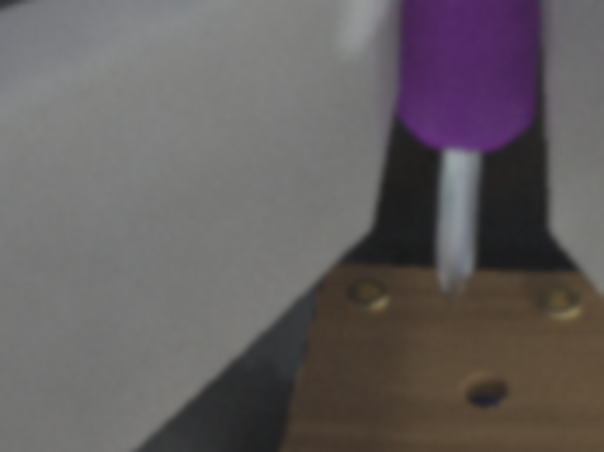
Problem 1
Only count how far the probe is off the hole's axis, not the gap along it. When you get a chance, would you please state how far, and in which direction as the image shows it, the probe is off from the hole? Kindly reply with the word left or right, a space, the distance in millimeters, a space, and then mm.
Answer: left 2.8 mm
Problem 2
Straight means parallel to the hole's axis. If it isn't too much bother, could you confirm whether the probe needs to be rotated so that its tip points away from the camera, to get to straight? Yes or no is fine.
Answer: Yes
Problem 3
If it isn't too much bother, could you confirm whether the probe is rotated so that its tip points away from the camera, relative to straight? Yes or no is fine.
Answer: No
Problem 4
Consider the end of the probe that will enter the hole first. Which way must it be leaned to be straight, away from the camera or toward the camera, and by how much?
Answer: Away from the camera, 16°
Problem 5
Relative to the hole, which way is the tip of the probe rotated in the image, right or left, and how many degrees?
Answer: Left, 4 degrees
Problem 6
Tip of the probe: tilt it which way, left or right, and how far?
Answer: 4° to the right
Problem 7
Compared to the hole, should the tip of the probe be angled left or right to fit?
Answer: Right.
